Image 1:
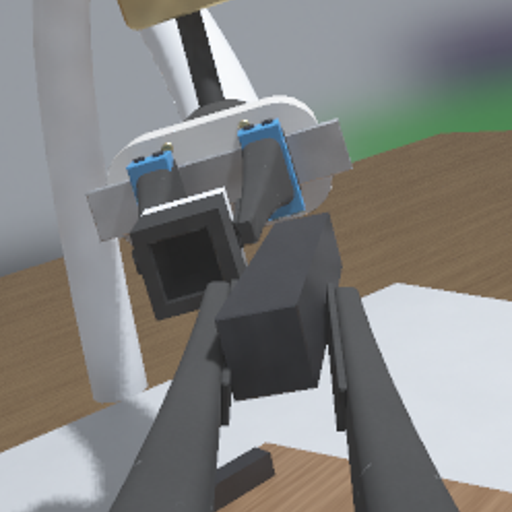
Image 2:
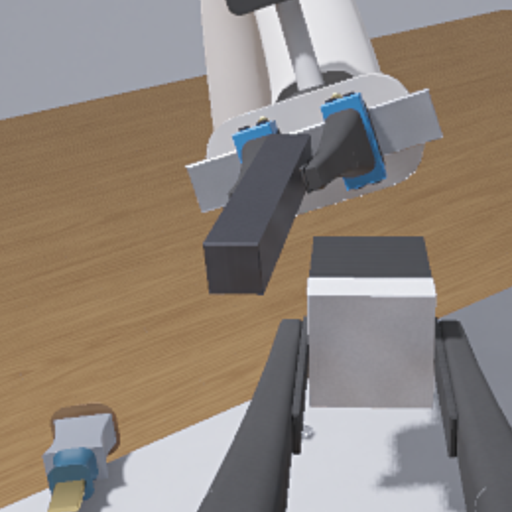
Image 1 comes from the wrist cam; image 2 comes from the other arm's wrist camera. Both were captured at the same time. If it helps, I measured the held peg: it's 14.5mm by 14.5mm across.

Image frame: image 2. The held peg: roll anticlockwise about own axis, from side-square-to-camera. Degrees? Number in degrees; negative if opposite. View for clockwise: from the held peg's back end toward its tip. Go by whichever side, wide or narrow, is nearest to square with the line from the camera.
-30
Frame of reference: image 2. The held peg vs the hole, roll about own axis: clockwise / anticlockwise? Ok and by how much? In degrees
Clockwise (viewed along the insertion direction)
clockwise, 3°
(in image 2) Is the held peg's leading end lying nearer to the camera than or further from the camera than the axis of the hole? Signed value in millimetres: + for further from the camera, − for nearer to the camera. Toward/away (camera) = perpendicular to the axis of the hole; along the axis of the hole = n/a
5.8
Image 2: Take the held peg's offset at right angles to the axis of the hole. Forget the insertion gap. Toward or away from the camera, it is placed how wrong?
Too far away from the camera
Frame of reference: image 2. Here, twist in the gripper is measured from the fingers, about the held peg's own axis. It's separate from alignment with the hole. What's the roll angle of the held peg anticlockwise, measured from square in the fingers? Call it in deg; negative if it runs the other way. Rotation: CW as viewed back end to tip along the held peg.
15
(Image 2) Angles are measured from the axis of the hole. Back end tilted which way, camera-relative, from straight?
Toward the camera.
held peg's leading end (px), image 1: (308, 244)
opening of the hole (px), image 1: (187, 265)
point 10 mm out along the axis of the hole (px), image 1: (183, 275)
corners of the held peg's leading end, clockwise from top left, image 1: (274, 222), (329, 211), (342, 266), (288, 276)
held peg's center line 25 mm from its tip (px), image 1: (299, 267)
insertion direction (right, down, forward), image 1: [0.08, -0.07, 0.99]
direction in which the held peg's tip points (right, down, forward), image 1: [0.20, -0.04, 0.98]
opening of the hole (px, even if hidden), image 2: (368, 286)
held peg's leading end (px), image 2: (233, 269)
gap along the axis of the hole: 11.2 mm
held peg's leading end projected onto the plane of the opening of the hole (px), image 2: (226, 289)
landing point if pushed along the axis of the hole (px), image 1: (307, 234)
